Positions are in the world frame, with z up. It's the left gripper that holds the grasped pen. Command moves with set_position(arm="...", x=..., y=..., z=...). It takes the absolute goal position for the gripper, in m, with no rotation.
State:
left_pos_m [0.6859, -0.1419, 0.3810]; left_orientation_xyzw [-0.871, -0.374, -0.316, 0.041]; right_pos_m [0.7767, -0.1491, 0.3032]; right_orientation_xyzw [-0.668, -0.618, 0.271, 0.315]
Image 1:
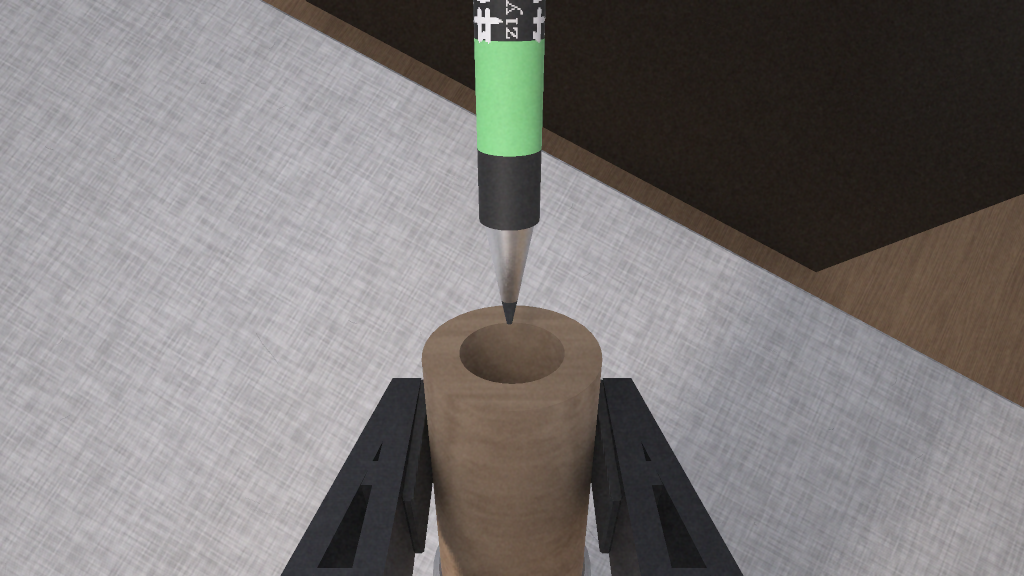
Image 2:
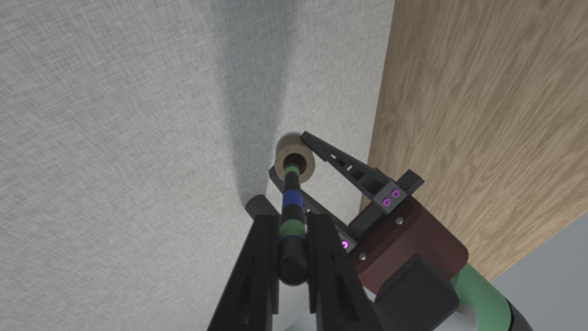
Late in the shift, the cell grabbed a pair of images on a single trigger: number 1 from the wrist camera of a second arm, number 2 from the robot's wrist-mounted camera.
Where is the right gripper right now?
[0.7767, -0.1491, 0.3032]
